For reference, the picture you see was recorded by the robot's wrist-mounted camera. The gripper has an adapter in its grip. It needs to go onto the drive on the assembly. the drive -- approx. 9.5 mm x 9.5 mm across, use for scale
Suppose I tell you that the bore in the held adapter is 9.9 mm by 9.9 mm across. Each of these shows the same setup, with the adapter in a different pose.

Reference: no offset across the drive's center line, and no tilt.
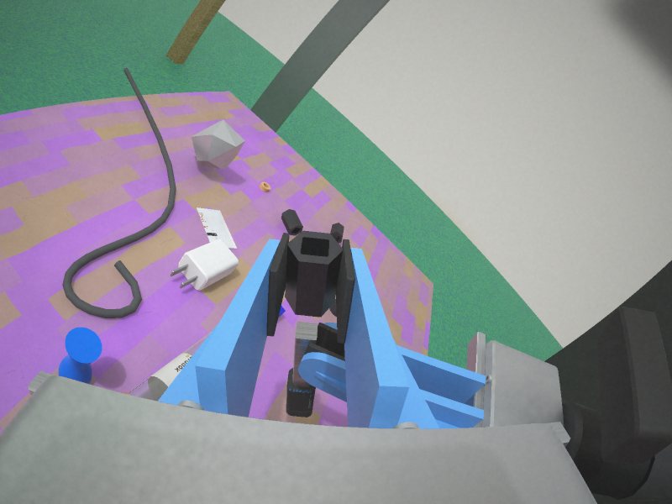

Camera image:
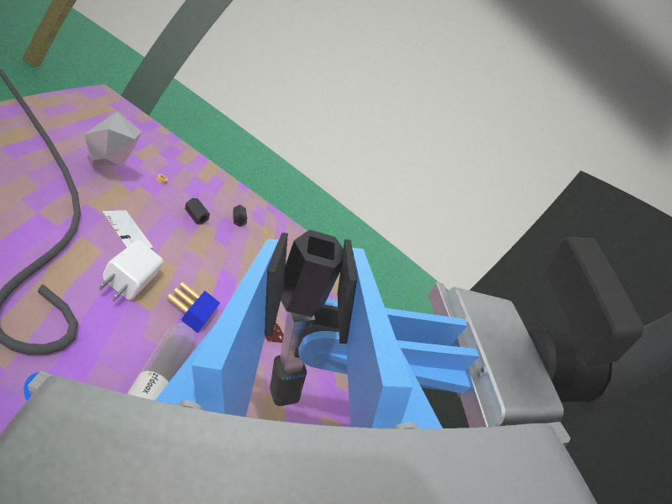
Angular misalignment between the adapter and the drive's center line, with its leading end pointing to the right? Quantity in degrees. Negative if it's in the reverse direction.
-7
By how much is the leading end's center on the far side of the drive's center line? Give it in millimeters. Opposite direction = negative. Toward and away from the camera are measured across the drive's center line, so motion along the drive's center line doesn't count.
-1.1
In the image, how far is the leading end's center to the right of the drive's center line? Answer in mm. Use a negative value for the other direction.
-1.6
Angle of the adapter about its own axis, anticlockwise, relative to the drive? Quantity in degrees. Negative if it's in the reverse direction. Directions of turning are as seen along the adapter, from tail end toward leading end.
-21

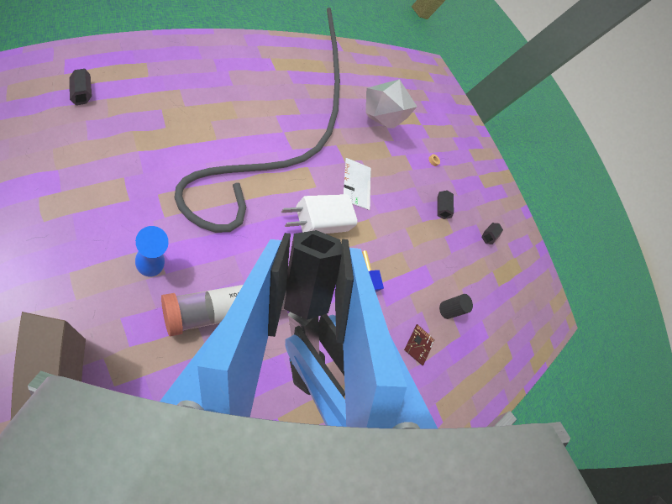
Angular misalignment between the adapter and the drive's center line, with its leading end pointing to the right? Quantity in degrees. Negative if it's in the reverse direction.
-12
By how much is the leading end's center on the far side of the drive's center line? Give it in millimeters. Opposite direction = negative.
-1.2
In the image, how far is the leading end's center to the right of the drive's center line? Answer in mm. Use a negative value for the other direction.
1.3
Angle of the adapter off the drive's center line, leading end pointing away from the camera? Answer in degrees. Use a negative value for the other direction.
-16
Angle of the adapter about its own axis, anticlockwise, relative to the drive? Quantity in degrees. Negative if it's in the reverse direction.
12

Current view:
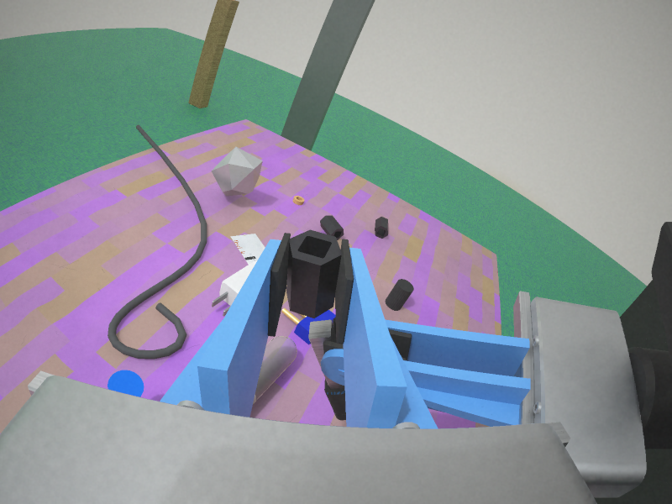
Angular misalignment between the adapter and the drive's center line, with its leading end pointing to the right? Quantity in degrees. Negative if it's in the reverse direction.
-17
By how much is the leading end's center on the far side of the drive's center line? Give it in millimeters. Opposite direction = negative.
4.2
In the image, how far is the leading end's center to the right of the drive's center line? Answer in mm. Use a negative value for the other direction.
-0.1
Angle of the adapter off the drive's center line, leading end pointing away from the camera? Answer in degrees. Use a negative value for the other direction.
6
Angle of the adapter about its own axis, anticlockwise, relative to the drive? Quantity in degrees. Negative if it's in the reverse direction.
-15
